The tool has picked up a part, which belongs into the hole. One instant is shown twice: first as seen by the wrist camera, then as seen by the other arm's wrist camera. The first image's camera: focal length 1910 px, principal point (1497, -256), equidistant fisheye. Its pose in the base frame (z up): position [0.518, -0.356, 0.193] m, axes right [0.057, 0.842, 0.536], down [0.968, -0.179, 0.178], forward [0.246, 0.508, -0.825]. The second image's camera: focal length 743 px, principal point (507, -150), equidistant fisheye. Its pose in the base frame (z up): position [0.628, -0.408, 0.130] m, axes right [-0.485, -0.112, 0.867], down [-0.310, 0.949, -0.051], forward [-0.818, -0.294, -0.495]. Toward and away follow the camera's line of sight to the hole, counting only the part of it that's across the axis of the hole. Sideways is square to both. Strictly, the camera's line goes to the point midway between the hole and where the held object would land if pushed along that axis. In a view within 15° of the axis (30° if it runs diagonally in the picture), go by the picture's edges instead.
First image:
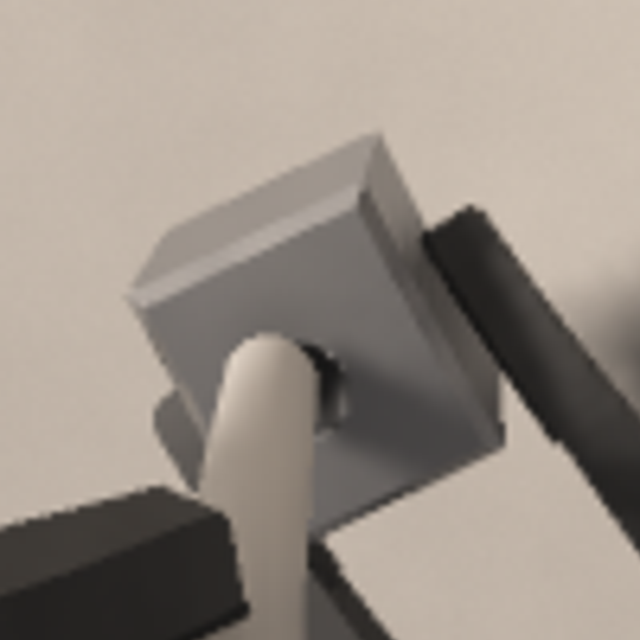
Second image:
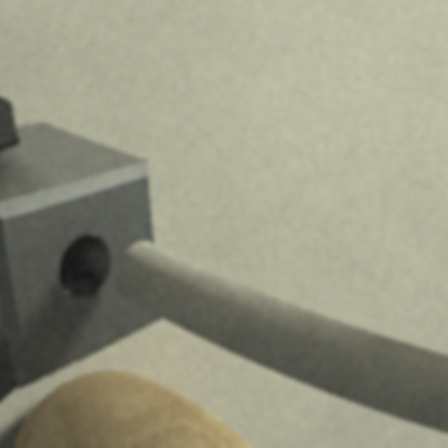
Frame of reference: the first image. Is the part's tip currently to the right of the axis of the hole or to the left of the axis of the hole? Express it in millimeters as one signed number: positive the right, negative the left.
-2.4
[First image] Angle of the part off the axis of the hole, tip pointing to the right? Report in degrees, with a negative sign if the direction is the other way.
-2
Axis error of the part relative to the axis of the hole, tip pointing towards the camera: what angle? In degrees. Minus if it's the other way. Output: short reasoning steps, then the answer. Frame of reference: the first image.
Tip at (271, 382)
30 mm back along its center line: (250, 525)
If it were straight, that would be at (226, 542)
The difference has a component of 23.6 px nearer to the camera
At about 15.62 px/mm, that's 23.6 / 15.62 = 1.5 mm
Its rear end leans asin(1.5 / 30) = 3° that way, so its tip points further from the camera
=> -3
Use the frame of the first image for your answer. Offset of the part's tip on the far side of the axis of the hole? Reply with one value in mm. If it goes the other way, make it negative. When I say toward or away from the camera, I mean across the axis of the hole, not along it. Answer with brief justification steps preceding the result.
The first image: tip at (271, 382), hole at (302, 391)
The second image: tip at (138, 271), hole at (86, 267)
Let g be the gap along the axis, d the offset away from the first image's camera, and s the offset to the right in the first image
s ≈ -2.4 mm
In the first image it looks 0.1 mm out along the axis: 0.33 g + 0.95 d + 0.02 s = 0.1
In the second image it looks 5.1 mm out along the axis: 0.7 g - 0.71 d - 0.08 s = 5.1
Solving: g = 5.3 mm, d = -1.7 mm
=> -1.7
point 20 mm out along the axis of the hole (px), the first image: (279, 486)
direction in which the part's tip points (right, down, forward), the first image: [-0.55, 0.04, 0.84]
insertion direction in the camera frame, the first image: [-0.50, 0.01, 0.87]
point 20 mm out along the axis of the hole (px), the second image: (229, 332)
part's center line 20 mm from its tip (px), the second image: (297, 343)
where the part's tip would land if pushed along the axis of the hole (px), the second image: (104, 255)
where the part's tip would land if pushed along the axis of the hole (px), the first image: (278, 360)
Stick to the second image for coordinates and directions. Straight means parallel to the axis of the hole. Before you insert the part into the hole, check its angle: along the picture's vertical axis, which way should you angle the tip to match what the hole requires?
Down
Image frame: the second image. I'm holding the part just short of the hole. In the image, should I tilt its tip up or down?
Down
